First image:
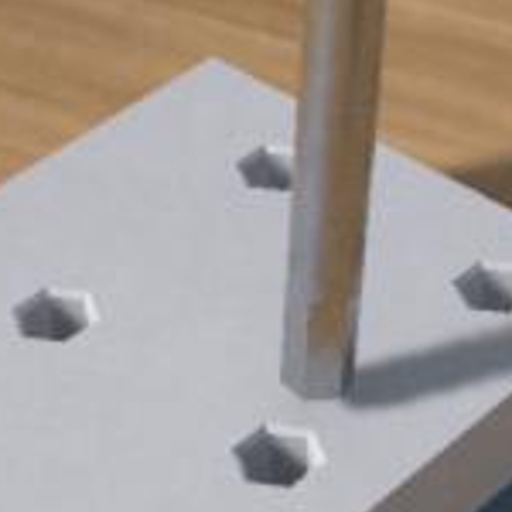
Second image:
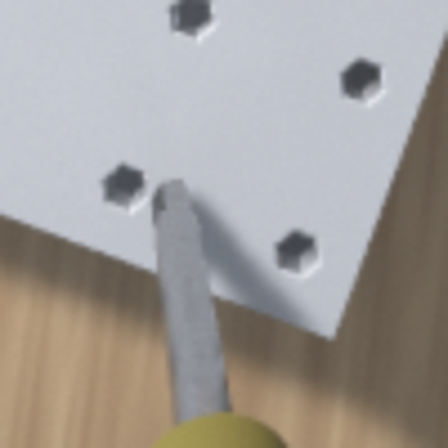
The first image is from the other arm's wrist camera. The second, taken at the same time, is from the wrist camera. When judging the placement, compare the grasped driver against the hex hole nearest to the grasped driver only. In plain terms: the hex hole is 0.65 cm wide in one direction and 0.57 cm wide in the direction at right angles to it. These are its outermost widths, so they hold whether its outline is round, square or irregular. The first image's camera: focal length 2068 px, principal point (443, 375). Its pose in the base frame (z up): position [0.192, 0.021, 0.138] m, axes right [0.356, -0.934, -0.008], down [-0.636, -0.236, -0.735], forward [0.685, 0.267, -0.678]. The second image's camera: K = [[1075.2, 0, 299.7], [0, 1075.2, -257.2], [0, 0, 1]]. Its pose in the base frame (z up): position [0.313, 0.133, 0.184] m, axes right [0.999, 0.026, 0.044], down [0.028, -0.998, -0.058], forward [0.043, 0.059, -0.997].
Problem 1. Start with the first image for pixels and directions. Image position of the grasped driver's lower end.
(316, 383)
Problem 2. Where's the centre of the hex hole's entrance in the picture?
(278, 455)
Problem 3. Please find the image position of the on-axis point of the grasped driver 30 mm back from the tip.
(341, 56)
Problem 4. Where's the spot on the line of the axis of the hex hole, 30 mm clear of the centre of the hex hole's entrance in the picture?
(252, 151)
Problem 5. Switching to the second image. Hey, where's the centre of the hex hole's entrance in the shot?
(125, 189)
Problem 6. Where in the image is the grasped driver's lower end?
(171, 197)
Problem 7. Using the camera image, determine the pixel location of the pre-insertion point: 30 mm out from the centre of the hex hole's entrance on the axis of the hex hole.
(96, 278)
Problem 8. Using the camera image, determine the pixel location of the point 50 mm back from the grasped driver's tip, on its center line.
(201, 408)
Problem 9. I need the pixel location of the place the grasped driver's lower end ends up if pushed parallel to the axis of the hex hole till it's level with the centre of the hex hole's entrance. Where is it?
(172, 192)
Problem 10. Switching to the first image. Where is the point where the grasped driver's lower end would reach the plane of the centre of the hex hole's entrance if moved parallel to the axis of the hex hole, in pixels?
(317, 400)
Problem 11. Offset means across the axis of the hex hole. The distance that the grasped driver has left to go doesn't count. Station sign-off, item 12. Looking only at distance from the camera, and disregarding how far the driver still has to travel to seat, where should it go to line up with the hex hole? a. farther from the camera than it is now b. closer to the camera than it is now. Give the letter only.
b
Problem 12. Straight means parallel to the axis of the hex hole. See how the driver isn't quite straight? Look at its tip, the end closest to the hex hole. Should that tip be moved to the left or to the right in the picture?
Right
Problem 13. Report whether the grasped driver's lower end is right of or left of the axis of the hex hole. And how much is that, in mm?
right, 3.5 mm
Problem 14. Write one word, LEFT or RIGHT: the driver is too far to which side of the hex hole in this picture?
RIGHT
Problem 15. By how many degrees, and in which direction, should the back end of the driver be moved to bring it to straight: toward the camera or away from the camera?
5.4°, toward the camera
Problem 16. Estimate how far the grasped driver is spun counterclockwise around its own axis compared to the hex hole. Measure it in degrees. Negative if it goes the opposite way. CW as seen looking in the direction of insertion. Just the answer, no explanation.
+20.5
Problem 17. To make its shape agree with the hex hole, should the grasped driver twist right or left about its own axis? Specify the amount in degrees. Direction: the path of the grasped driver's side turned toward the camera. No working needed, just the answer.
left, 20.5°
